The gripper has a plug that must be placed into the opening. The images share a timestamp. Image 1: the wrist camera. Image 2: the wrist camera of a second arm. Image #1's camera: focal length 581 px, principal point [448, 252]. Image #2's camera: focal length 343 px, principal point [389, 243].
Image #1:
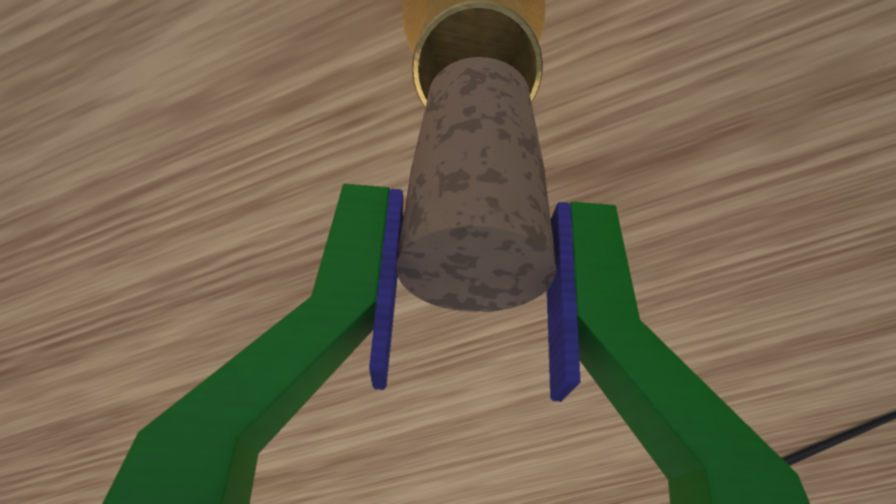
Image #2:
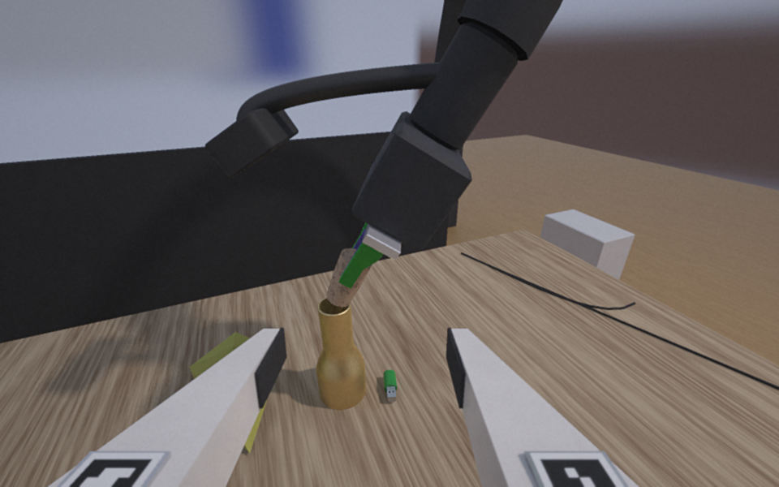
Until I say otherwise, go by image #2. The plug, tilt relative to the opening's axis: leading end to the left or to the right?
left
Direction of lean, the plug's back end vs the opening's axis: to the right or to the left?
right
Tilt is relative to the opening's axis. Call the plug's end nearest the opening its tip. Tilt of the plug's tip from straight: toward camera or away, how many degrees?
Away, 6°
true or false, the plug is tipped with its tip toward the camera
false
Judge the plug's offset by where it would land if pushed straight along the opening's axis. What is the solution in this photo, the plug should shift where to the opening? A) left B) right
A
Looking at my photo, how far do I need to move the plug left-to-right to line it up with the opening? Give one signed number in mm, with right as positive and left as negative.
-4.1 mm
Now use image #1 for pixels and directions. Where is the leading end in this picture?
[478, 99]
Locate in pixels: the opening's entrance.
[477, 71]
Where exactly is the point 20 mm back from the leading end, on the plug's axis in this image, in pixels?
[477, 171]
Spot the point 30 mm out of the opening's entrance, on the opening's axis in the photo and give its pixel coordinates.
[480, 115]
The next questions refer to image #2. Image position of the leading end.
[338, 298]
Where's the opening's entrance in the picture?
[334, 304]
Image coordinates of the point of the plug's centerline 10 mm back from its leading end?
[342, 289]
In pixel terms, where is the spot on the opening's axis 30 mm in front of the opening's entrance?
[331, 274]
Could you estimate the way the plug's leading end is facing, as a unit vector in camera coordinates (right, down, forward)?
[-0.40, 0.81, 0.43]
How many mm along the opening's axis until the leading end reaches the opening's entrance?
6.6 mm
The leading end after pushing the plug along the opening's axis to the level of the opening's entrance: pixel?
[339, 304]
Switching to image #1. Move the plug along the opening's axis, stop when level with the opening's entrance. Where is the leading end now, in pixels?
[478, 90]
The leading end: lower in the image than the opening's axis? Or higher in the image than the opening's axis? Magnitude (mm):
4.1 mm lower
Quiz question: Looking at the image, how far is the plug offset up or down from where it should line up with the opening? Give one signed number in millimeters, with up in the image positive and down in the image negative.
-4.1 mm
